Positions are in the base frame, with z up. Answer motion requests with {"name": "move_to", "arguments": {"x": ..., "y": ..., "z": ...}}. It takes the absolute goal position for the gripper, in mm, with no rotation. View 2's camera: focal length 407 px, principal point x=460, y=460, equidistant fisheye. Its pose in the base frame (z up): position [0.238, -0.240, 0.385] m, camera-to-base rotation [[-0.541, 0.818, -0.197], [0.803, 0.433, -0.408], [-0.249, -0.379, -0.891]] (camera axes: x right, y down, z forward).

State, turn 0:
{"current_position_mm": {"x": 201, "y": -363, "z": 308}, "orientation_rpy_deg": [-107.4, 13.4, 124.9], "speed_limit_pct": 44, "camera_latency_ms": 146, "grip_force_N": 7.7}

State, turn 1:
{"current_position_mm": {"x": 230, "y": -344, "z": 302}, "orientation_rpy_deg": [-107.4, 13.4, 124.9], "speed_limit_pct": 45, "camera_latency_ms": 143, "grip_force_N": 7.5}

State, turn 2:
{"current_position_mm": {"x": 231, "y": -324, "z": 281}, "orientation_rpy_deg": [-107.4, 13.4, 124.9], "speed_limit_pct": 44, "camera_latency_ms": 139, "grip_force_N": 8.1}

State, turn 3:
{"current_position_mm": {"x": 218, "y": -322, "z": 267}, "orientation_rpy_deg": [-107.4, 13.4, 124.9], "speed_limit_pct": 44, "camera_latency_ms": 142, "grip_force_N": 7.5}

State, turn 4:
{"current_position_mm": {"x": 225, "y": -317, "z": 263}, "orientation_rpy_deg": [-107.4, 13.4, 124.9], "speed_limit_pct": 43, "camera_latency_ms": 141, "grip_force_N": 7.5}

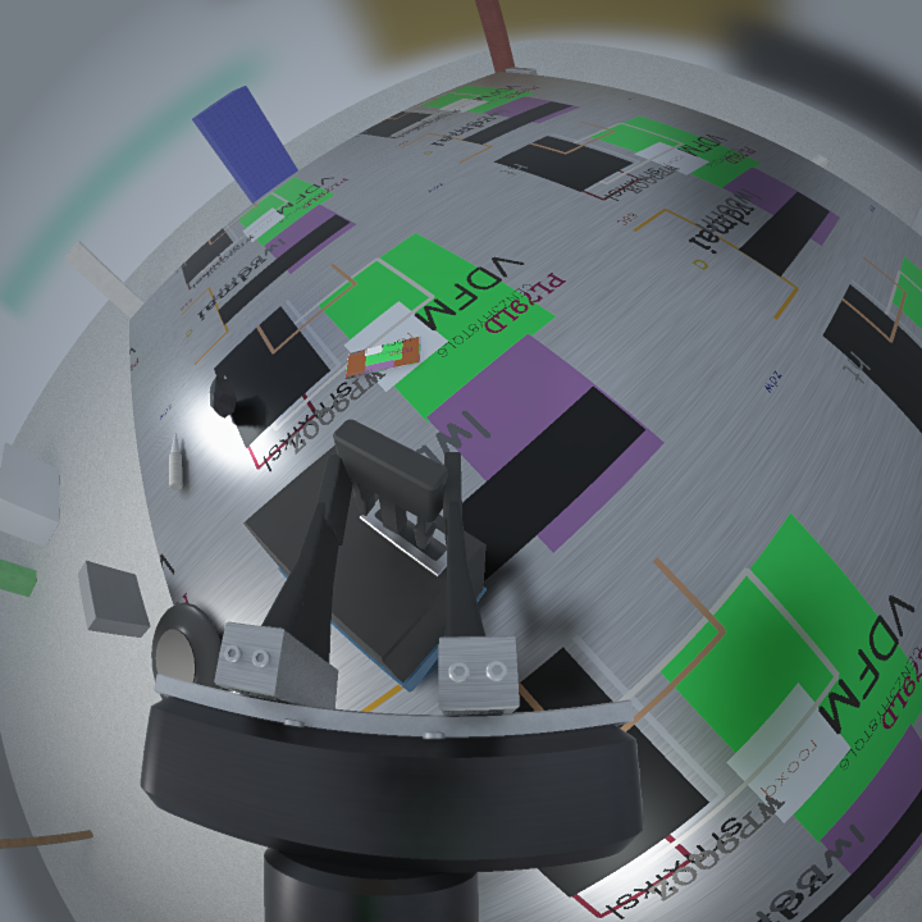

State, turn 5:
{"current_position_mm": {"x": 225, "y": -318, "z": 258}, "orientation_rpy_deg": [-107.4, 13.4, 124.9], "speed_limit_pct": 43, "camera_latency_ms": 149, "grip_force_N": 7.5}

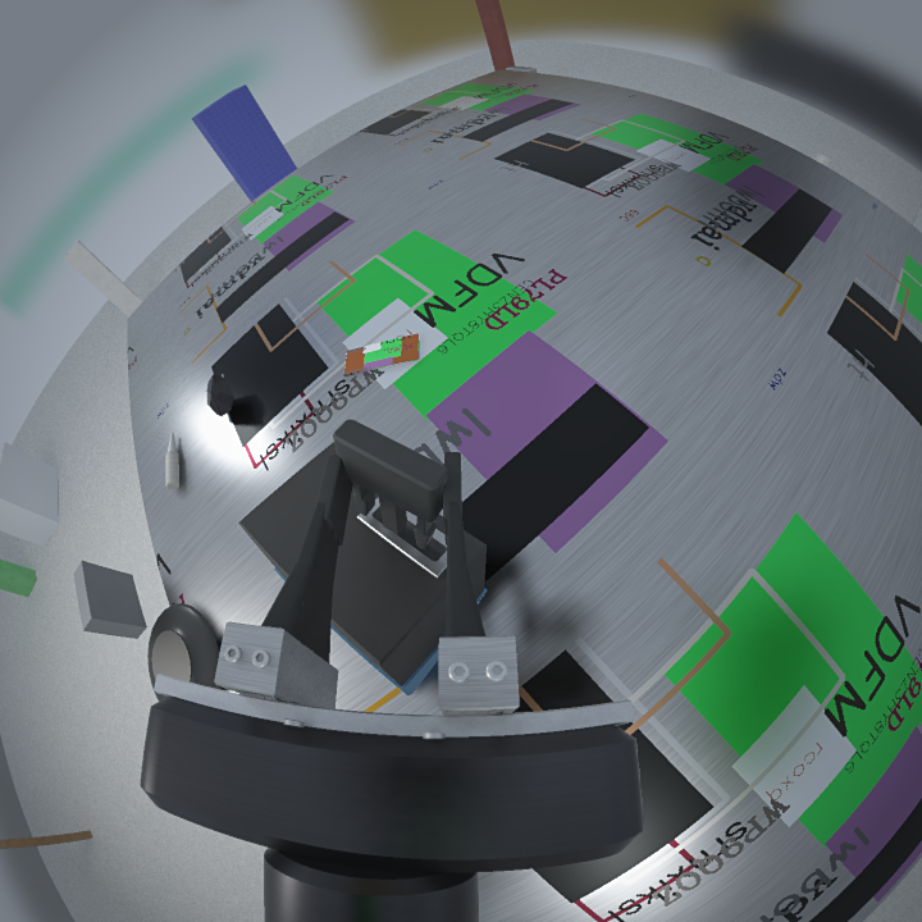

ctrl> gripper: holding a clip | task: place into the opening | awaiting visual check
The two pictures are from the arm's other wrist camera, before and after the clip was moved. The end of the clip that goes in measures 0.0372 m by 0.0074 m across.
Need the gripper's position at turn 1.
{"x": 230, "y": -344, "z": 302}
